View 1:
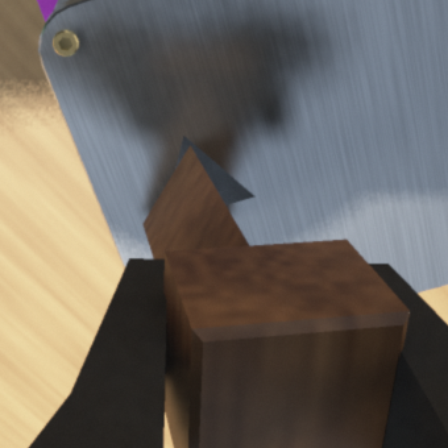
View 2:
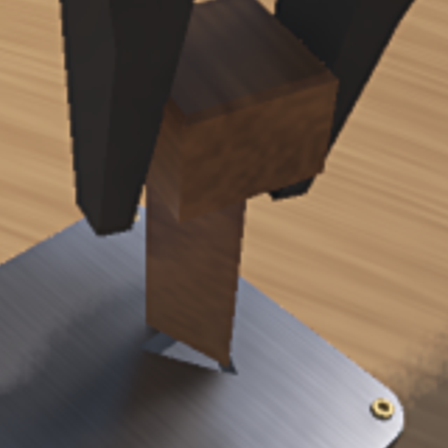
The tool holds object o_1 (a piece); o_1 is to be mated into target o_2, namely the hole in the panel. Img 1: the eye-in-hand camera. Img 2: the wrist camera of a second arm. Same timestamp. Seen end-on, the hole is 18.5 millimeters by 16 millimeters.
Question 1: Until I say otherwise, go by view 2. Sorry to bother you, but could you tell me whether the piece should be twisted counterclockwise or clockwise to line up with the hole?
Counterclockwise

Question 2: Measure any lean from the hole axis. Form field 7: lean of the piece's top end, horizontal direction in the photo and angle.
Left, 5°

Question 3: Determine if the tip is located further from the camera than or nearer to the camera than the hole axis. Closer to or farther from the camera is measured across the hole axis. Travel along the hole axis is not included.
Further

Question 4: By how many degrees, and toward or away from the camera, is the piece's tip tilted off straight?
6 degrees, away from the camera.

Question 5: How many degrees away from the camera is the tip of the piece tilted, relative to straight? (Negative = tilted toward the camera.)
6°
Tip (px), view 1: (188, 196)
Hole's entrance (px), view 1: (200, 186)
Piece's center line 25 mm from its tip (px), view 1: (219, 259)
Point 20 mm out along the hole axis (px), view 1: (209, 237)
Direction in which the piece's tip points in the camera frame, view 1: [-0.15, -0.42, 0.89]
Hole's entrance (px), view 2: (194, 340)
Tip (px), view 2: (201, 327)
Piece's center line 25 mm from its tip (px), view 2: (208, 231)
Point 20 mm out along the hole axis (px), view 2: (210, 259)
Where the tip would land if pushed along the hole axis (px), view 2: (201, 331)
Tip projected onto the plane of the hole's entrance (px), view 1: (188, 194)
